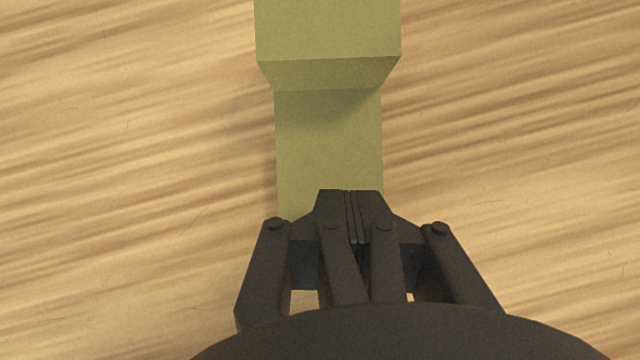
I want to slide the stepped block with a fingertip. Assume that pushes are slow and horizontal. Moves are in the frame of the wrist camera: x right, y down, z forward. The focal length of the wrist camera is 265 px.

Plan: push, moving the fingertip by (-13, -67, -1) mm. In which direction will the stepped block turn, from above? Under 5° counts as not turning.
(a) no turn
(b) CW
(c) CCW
a

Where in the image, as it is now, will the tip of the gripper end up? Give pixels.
(311, 27)

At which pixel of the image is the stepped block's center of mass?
(328, 129)

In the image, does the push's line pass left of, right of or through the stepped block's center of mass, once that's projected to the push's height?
Through it
